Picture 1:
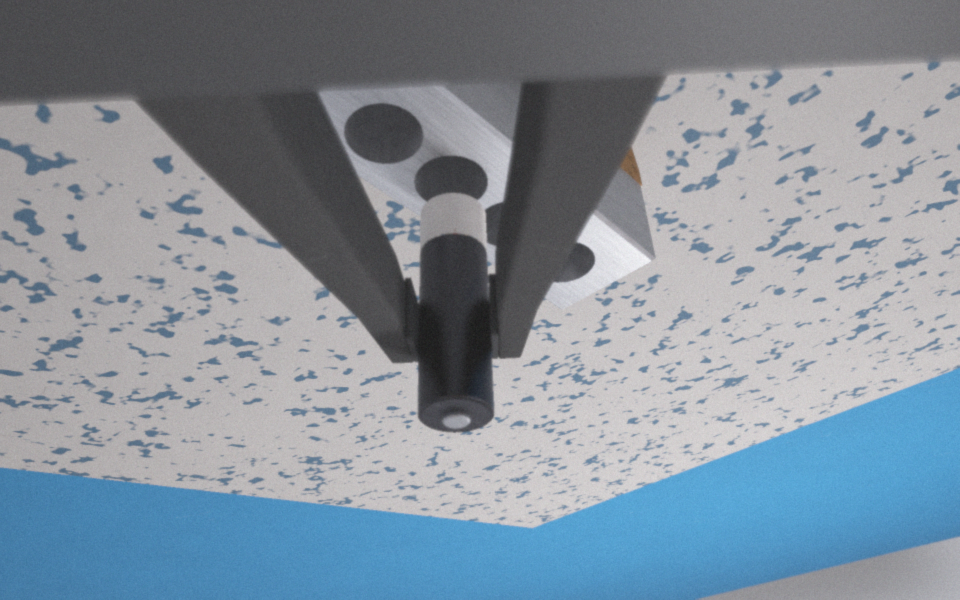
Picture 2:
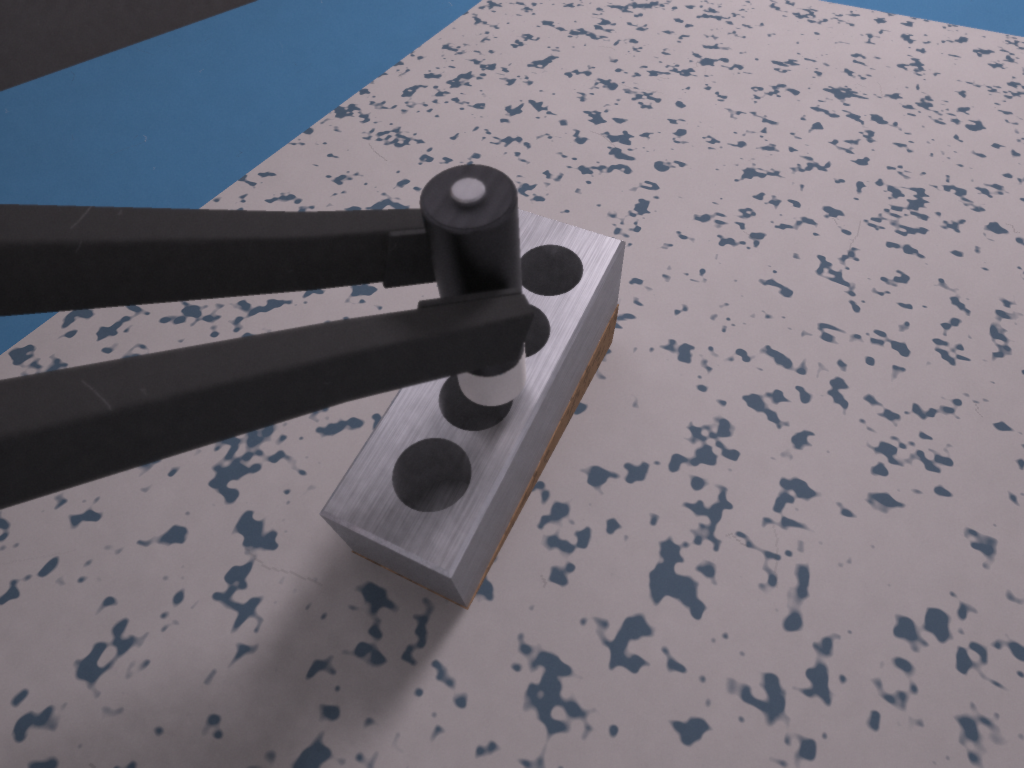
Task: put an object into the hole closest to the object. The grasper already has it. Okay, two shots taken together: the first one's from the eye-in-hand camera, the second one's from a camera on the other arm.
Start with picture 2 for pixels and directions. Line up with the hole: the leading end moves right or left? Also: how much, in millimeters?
4.3 mm left

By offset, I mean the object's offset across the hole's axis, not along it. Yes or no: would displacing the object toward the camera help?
Yes

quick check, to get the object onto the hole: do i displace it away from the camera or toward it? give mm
toward the camera, 1.0 mm

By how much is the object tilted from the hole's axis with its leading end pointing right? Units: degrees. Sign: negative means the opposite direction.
-1

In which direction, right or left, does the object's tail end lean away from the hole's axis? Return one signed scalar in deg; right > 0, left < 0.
+1

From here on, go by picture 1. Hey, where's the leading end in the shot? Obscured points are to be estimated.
(452, 214)

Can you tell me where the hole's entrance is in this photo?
(451, 182)

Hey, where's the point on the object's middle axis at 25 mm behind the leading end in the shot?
(454, 306)

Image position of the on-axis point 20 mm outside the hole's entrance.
(452, 252)

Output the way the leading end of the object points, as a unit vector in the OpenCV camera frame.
[-0.03, -0.81, 0.58]

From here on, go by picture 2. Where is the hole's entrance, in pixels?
(475, 397)

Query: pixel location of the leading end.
(492, 377)

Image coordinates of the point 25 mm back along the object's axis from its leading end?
(482, 303)

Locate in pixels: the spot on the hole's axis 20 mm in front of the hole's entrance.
(464, 345)

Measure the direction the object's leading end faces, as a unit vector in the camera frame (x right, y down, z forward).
[0.04, 0.52, 0.86]

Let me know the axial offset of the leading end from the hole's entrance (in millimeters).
5.3

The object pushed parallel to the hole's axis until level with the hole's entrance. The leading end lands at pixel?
(494, 390)

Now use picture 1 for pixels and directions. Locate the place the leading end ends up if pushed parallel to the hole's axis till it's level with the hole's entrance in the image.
(452, 196)
